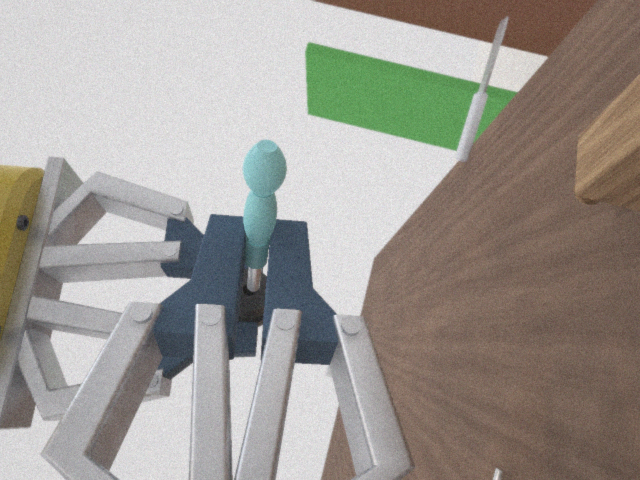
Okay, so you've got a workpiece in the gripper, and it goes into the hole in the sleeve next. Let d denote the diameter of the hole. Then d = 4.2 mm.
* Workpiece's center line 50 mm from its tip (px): (265, 158)
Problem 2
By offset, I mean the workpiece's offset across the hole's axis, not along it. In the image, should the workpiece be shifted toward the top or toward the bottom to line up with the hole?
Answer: Toward the top
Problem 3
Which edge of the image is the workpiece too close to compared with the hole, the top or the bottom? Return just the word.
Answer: bottom
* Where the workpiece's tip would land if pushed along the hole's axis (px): (253, 292)
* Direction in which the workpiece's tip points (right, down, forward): [-0.16, 0.65, 0.74]
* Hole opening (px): (249, 289)
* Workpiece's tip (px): (253, 287)
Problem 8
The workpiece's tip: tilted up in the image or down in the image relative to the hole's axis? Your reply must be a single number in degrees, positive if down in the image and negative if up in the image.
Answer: 21
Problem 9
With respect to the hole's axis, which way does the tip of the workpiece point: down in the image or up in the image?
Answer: Down
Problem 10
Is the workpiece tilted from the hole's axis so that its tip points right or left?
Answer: Left
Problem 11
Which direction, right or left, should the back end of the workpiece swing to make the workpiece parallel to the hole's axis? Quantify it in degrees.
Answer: Left, 3 degrees
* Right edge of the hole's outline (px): (256, 289)
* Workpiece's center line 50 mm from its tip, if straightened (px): (249, 227)
